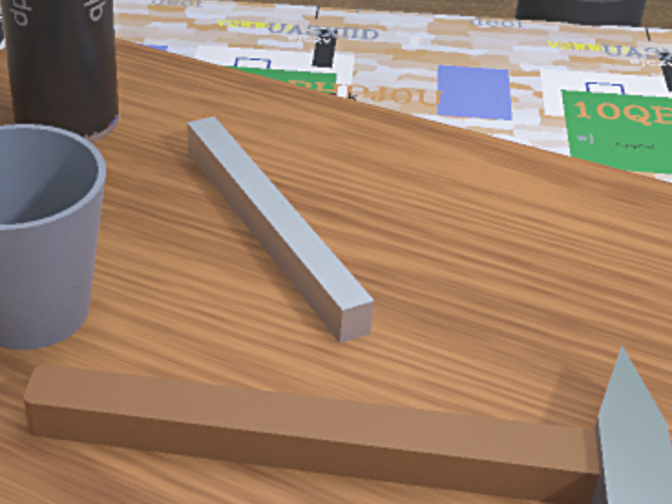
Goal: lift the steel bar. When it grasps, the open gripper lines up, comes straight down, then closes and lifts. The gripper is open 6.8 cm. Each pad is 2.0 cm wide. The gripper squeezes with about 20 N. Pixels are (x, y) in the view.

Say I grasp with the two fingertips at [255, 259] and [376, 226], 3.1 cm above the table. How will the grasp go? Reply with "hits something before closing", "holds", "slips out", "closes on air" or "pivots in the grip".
closes on air
